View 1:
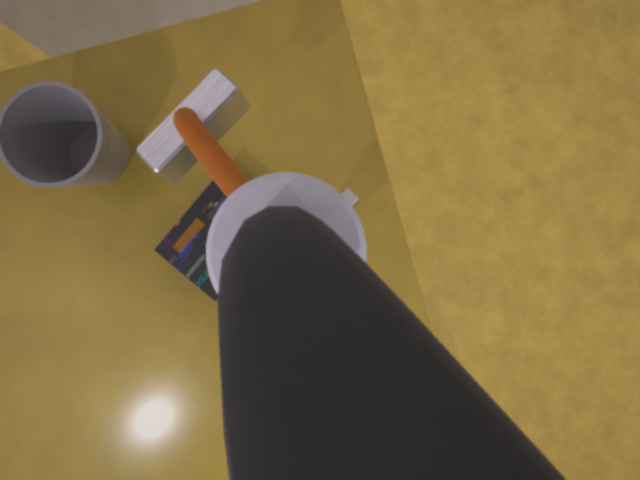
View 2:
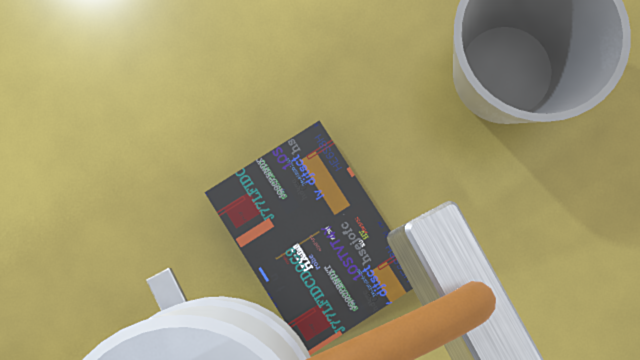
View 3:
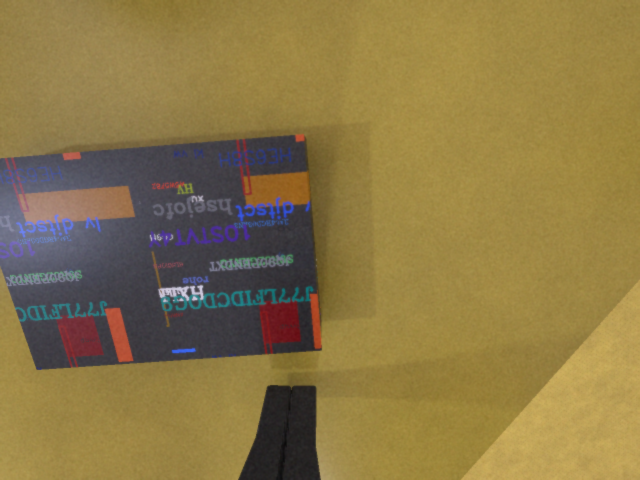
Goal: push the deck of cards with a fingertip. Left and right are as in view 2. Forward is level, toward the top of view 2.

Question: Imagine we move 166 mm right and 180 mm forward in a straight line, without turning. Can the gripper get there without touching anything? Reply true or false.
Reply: false
